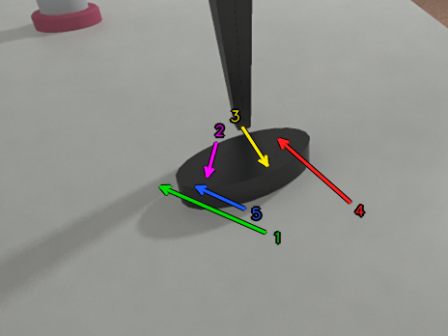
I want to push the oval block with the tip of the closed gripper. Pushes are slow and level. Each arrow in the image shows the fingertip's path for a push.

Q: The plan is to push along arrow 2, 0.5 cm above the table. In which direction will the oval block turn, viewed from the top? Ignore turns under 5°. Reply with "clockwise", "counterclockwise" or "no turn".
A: counterclockwise
